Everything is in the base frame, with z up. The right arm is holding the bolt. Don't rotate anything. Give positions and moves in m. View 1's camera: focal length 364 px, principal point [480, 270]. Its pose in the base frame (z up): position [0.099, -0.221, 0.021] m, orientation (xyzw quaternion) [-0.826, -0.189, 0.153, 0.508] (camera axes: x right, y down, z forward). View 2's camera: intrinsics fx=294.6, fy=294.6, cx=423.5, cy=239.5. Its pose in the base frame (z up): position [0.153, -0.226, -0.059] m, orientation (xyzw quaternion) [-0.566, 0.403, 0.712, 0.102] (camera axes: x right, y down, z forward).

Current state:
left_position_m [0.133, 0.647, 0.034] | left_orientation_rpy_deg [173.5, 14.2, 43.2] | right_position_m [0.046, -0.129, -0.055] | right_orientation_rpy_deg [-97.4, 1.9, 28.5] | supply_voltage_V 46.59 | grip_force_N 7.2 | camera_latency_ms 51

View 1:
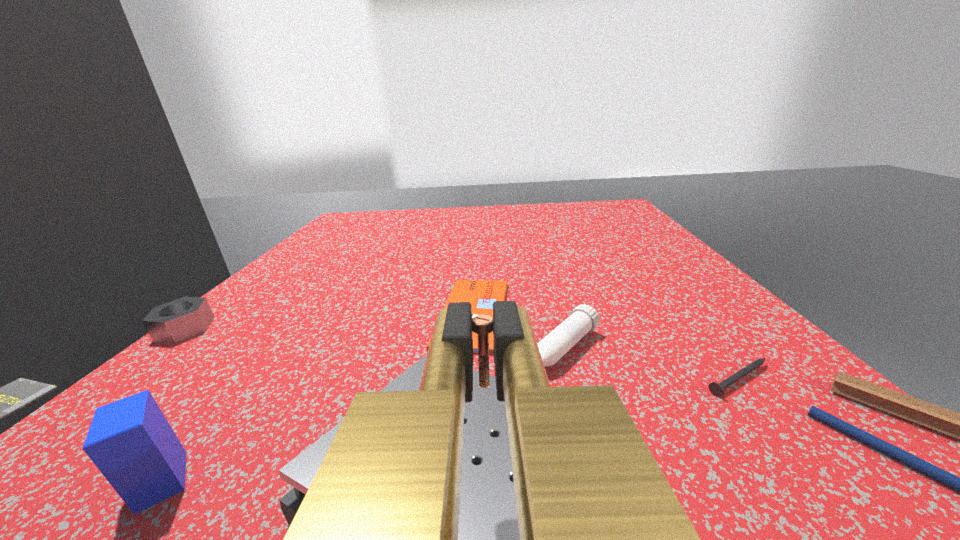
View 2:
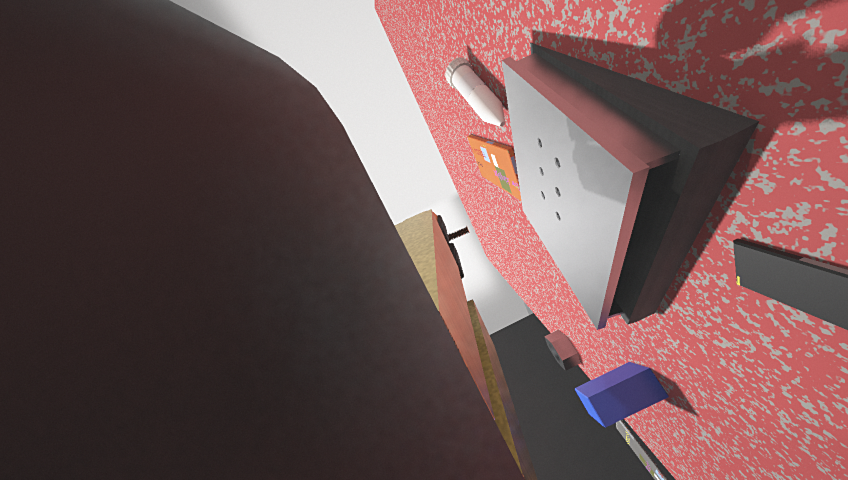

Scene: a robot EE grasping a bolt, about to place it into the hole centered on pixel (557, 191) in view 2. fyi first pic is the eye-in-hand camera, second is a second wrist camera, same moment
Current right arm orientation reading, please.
[-97.4, 1.9, 28.5]
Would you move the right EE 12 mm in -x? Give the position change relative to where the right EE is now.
[-0.012, 0.000, 0.000]
